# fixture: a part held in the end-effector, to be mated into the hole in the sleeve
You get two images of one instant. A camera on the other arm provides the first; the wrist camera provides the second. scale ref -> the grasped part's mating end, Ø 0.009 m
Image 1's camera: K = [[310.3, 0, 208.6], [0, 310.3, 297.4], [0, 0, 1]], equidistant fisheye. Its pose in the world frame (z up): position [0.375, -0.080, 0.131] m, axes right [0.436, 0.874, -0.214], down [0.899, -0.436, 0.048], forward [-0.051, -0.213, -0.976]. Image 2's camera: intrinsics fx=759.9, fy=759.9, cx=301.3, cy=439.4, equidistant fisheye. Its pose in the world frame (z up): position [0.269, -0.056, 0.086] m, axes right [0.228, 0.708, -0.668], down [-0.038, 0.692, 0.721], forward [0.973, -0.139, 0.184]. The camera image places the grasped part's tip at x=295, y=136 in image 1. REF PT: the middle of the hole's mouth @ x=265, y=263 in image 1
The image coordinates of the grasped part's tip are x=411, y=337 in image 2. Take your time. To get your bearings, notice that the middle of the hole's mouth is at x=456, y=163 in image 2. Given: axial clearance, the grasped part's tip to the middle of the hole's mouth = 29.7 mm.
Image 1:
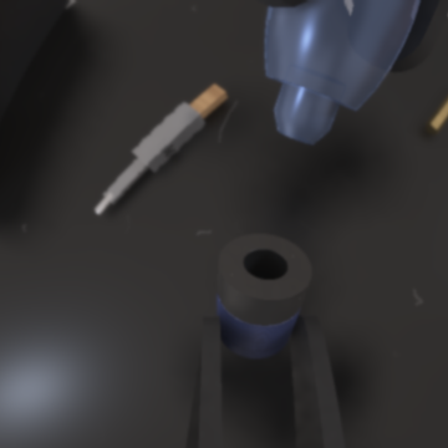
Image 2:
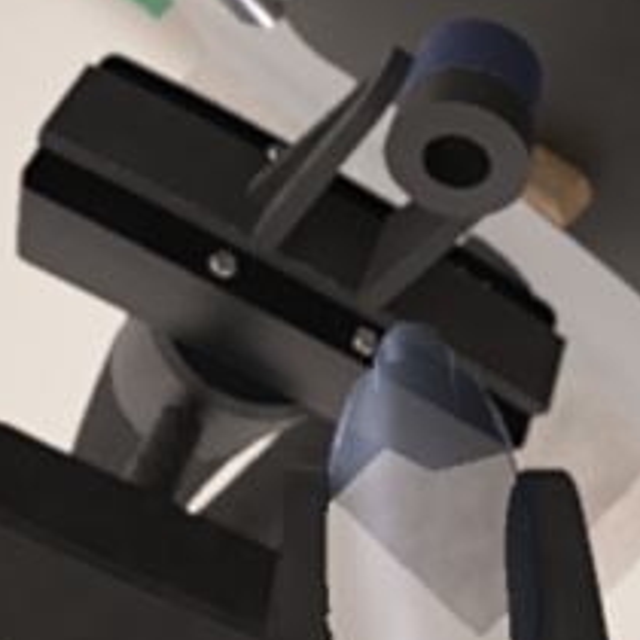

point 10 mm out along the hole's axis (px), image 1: x=272, y=226
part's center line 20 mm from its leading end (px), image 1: x=335, y=23
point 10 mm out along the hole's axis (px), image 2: x=443, y=210
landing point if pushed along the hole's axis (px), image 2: x=454, y=175
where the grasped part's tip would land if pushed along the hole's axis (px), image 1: x=271, y=269
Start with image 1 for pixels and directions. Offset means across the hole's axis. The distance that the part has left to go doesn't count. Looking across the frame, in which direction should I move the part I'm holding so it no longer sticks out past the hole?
To the left.
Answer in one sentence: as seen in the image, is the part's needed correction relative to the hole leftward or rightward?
Its needed correction is leftward.
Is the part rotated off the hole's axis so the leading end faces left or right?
left
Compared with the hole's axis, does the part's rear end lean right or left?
right
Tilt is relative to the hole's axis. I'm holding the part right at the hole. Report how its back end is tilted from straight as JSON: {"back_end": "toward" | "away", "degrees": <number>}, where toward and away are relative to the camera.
{"back_end": "away", "degrees": 12}
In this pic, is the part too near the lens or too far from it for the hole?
Too near
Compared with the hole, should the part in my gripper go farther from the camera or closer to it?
It should go farther from the camera.
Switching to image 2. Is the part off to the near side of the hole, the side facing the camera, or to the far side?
far
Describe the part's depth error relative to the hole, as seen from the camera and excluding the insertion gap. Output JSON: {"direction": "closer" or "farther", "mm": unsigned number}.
{"direction": "farther", "mm": 2.2}
